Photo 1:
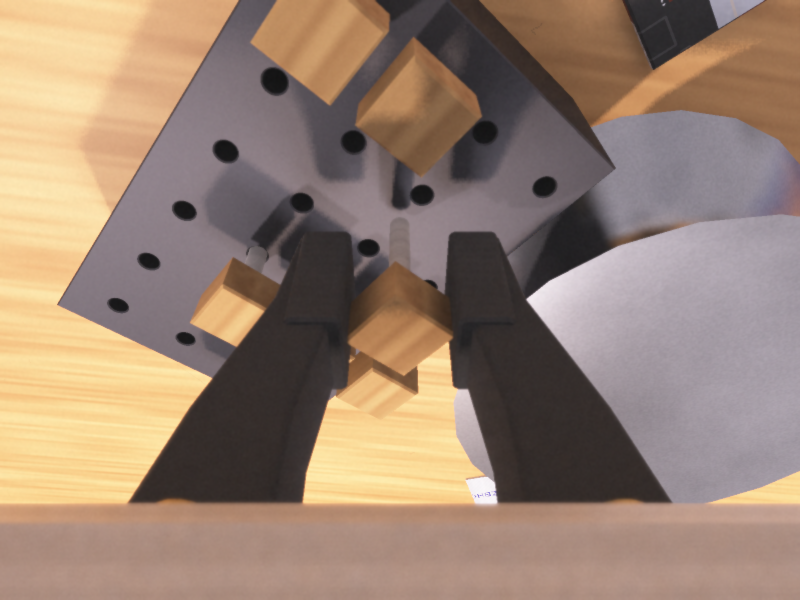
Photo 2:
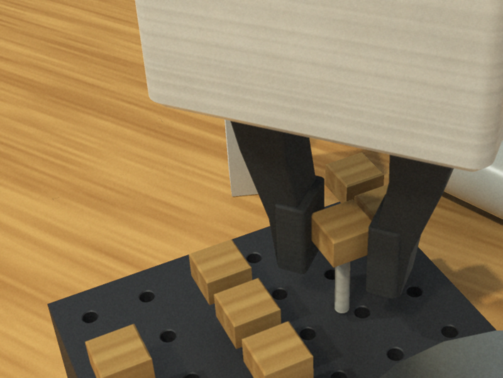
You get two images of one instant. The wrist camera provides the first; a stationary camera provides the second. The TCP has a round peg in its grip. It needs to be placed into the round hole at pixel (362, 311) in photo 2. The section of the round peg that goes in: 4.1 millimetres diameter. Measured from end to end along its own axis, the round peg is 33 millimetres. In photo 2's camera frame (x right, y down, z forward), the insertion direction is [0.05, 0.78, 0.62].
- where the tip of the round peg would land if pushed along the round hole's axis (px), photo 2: x=341, y=318
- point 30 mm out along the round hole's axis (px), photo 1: x=427, y=288

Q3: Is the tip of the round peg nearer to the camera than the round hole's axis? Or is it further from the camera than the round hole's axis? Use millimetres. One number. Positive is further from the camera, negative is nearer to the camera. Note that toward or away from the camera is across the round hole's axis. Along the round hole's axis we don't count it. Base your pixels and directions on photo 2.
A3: -2.9

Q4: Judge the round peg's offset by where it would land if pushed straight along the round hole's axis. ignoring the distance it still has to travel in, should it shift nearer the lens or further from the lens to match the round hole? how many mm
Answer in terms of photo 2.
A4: further from the lens, 2.9 mm
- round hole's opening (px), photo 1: x=422, y=195
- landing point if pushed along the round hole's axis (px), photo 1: x=399, y=214
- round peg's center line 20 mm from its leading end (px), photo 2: x=342, y=256
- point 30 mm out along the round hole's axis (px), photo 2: x=365, y=234
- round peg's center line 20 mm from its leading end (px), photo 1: x=399, y=287
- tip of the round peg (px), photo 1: x=399, y=225
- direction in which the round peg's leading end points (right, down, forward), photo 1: [0.00, -0.66, 0.75]

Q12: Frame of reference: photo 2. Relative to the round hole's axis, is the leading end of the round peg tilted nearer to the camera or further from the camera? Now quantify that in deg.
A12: 0 degrees
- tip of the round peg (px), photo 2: x=341, y=307
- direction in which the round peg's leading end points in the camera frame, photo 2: [0.05, 0.78, 0.62]

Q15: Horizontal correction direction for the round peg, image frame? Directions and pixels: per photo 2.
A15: right

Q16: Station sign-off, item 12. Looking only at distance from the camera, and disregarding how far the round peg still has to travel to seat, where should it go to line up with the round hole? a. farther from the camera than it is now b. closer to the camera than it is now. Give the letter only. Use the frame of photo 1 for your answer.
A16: b

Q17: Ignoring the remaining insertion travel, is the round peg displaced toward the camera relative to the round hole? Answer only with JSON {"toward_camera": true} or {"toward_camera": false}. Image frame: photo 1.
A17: {"toward_camera": false}
